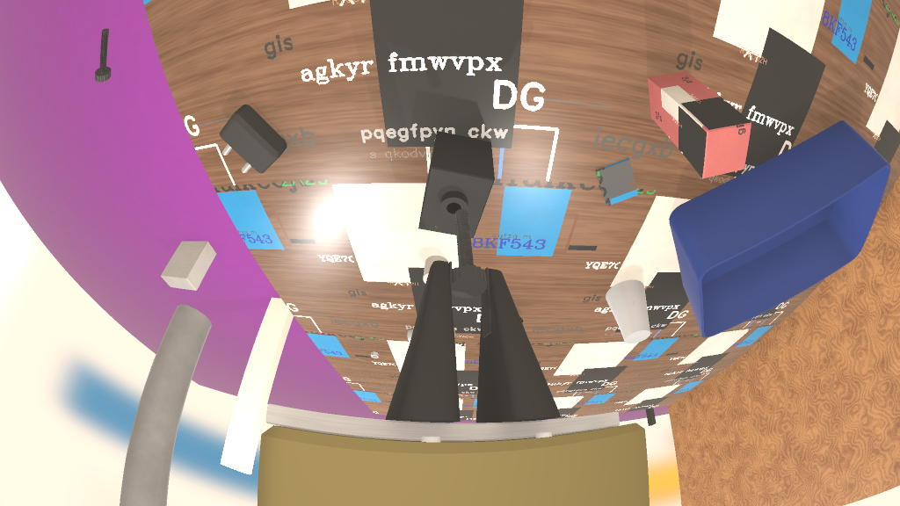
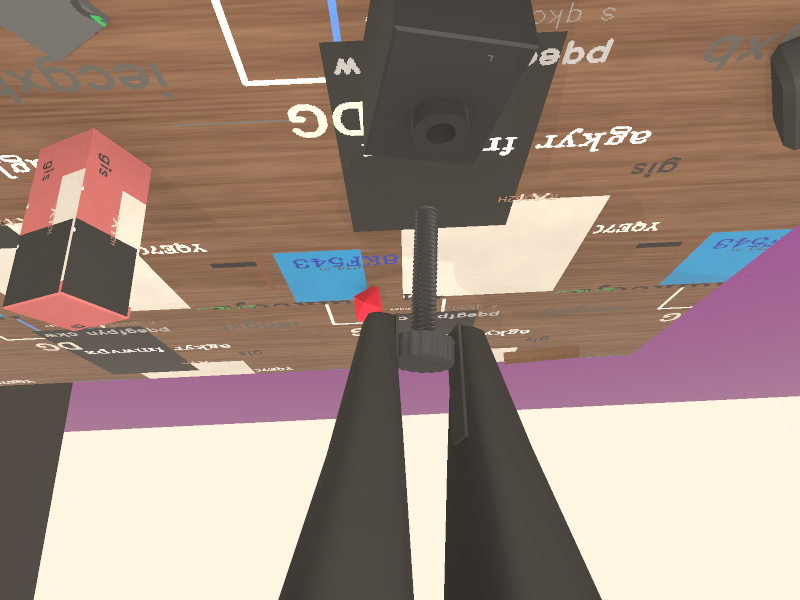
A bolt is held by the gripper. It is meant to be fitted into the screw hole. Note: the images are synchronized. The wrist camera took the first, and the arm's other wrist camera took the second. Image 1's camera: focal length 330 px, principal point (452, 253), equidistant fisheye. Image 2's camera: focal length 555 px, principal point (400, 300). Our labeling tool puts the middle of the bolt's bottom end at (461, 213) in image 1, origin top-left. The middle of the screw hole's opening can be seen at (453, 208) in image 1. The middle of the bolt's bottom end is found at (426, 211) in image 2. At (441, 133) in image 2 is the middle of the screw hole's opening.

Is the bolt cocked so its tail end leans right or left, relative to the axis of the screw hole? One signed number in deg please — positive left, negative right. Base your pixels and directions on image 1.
-5.2
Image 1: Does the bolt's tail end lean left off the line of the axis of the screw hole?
No
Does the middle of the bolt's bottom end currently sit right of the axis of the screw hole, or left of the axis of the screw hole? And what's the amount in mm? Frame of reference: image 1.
3.7 mm right
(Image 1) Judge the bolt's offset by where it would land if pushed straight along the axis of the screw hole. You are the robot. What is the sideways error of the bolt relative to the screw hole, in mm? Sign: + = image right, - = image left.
+3.7 mm
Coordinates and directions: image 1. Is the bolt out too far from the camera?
No
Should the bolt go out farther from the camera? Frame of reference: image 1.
Yes
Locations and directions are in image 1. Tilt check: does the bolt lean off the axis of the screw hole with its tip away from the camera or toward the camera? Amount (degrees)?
1.4 degrees toward
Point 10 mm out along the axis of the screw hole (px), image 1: (453, 221)
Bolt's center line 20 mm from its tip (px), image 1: (464, 247)
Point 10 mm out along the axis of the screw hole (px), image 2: (444, 167)
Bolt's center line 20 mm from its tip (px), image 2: (424, 282)
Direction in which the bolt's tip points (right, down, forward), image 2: [0.04, -0.91, 0.40]
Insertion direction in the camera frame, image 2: [-0.05, -0.92, 0.38]
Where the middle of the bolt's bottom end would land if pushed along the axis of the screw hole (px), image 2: (423, 160)
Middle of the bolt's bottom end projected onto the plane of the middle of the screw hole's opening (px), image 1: (462, 192)
